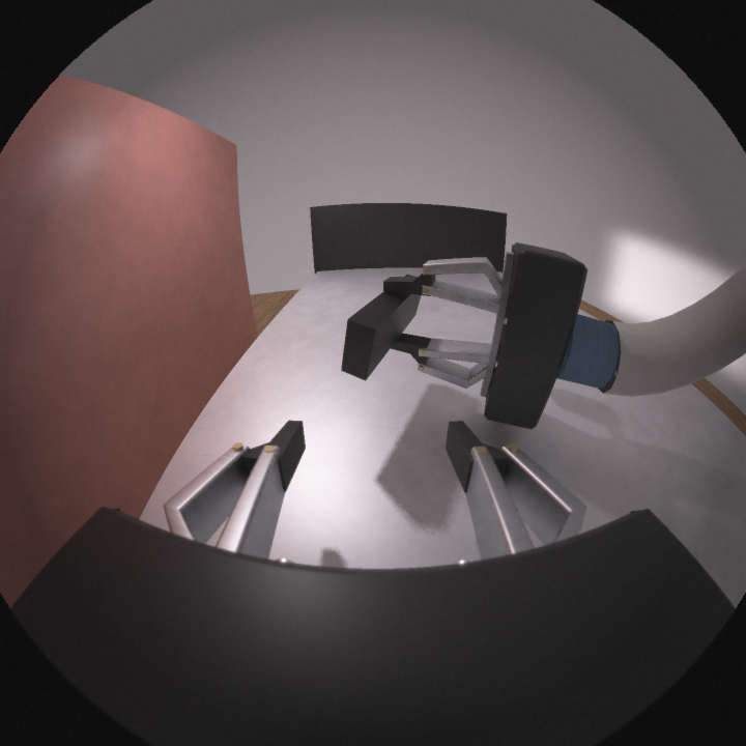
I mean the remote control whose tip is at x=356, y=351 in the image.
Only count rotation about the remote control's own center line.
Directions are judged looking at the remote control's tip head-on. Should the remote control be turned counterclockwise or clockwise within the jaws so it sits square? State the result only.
counterclockwise
